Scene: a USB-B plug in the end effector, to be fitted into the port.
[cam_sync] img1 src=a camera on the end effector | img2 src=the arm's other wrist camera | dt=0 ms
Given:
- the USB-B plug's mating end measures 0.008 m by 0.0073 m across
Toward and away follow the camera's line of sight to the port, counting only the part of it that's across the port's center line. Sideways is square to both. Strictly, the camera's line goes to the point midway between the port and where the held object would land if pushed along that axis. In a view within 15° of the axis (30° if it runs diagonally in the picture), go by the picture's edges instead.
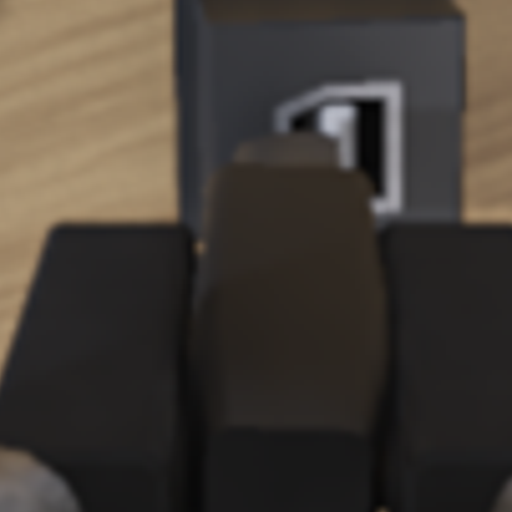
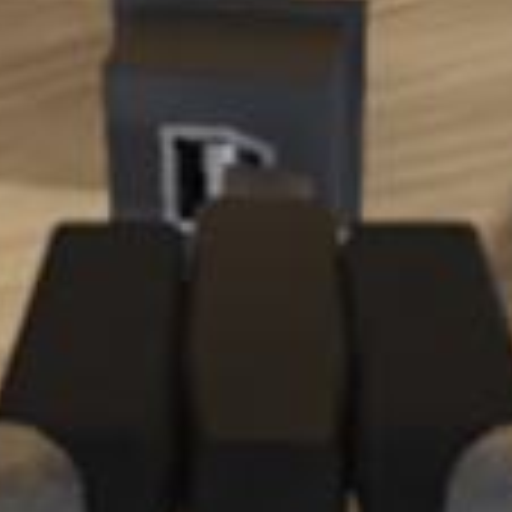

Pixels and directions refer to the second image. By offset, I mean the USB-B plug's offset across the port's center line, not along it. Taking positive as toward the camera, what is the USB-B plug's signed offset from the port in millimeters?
+2 mm

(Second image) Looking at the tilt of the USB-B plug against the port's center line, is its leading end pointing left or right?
Left

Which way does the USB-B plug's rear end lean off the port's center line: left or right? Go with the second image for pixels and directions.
Right

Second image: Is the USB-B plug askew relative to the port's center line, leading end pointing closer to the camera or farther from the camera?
Farther

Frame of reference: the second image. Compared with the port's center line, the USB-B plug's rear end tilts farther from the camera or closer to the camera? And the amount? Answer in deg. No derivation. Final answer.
7° closer
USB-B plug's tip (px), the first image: (286, 180)
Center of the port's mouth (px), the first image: (338, 150)
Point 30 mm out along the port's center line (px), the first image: (421, 318)
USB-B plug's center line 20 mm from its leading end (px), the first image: (286, 320)
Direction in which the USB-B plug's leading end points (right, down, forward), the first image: [0.00, -0.31, 0.95]
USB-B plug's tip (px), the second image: (264, 208)
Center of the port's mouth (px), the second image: (218, 181)
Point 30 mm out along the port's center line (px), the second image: (147, 408)
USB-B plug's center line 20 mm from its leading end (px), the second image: (264, 337)
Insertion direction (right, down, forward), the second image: [0.12, -0.39, 0.91]
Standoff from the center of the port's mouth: 5 mm
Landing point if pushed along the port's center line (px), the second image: (271, 179)
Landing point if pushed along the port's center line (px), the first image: (278, 159)

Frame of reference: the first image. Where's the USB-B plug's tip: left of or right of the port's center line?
Left

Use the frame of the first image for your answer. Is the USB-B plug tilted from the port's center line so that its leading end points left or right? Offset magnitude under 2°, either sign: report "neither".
Right

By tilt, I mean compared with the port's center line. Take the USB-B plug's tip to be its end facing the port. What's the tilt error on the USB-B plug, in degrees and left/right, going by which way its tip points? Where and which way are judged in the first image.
8° right
